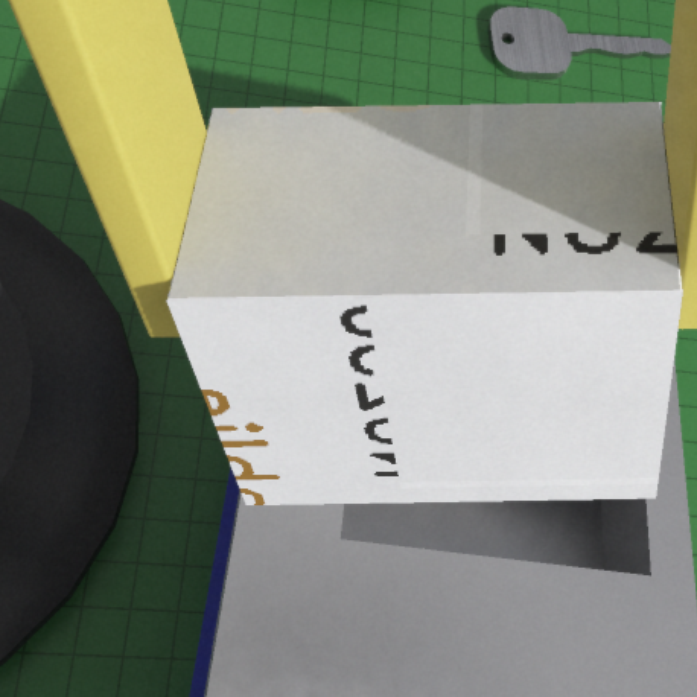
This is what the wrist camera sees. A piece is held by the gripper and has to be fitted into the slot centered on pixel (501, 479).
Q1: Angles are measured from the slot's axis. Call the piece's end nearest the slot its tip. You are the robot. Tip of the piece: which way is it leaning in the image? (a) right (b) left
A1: a
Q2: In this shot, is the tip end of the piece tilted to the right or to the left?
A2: It's tilted to the right.
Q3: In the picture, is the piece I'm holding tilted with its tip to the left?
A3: No
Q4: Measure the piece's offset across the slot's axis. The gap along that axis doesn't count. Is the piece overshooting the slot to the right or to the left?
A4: left
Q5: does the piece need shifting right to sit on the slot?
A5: yes
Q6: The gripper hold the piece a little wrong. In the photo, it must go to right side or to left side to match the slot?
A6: Right side
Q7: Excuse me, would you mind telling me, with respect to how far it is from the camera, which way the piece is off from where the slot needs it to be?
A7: Too near the camera
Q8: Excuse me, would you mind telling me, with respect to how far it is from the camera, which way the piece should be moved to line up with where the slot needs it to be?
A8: Farther from the camera
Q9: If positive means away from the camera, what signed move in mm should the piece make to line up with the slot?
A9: +22.5 mm
